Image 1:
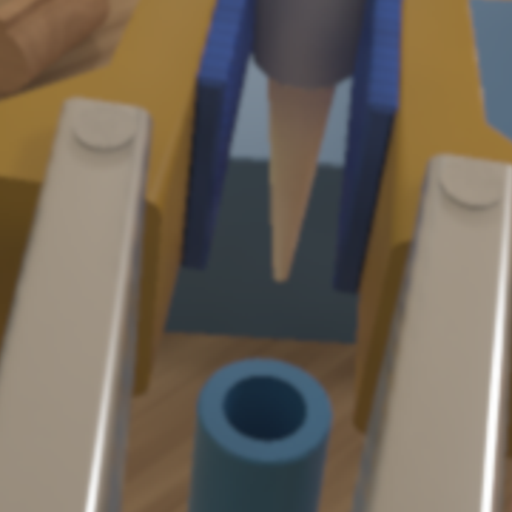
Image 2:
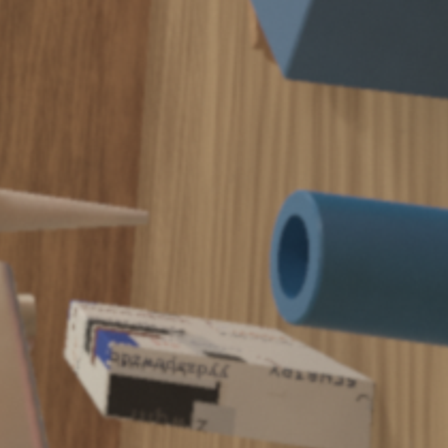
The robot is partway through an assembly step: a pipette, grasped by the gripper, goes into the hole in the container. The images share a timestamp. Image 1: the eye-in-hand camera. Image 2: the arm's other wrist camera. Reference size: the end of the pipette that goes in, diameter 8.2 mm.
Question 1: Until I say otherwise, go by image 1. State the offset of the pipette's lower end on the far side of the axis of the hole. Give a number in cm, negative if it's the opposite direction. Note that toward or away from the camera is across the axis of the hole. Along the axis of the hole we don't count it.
0.34
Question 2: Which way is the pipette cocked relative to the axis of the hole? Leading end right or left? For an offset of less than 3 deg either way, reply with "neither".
neither
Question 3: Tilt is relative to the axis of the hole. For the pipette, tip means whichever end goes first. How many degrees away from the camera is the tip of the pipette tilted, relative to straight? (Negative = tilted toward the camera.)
6.4°
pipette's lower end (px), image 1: (280, 275)
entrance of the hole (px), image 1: (265, 407)
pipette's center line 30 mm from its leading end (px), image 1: (302, 81)
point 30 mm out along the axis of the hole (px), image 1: (288, 214)
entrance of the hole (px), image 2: (292, 256)
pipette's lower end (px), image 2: (146, 217)
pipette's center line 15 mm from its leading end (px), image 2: (33, 212)
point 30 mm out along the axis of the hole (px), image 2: (56, 224)
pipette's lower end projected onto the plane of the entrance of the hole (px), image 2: (287, 236)
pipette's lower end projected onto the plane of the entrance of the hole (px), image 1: (267, 386)
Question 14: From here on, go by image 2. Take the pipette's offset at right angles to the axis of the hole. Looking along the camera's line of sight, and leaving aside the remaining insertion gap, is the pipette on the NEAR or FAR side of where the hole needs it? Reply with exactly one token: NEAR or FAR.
FAR
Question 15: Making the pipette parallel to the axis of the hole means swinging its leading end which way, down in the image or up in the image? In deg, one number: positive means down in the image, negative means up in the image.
4.8
